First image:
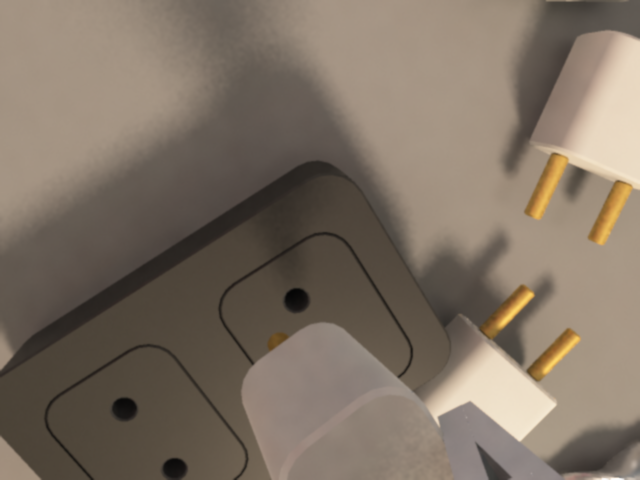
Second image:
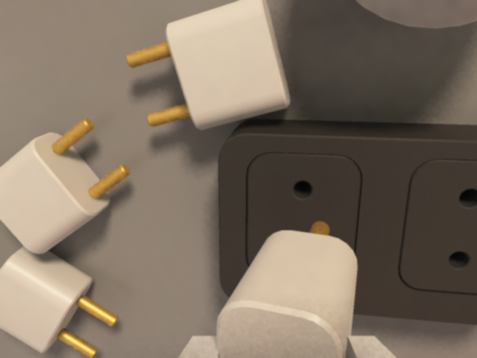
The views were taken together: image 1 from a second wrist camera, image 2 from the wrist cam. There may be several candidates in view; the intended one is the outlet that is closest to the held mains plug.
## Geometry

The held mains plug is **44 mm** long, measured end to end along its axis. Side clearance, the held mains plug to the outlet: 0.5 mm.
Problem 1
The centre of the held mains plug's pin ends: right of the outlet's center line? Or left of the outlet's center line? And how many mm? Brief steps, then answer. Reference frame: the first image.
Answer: Leading end at (305, 380), outlet at (319, 333)
Gap along the axis ≈ 20.8 mm
Pushed straight in, it lands at (295, 336)
Its miss has a component of 23.3 px left
Scale that way ≈ 4.46 px/mm
Offset = 23.3 / 4.46 = 5.2 mm
Answer: left, 5.2 mm
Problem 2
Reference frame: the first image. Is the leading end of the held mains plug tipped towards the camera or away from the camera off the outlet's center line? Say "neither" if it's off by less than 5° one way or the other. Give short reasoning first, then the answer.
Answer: If it were straight, the held mains plug would be seen about 28° from end-on
It's seen about 26° from end-on
Its tail end leans 28 - 26 = 2° towards the camera, so its leading end points away from the camera
Answer: neither
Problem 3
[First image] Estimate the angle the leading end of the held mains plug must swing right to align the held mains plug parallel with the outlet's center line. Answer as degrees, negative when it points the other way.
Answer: 10
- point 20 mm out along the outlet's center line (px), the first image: (332, 374)
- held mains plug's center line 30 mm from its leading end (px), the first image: (359, 459)
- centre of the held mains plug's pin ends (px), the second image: (318, 263)
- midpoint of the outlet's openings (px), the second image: (301, 220)
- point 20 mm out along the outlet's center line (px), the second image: (299, 252)
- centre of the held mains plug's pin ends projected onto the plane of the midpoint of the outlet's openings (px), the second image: (317, 228)
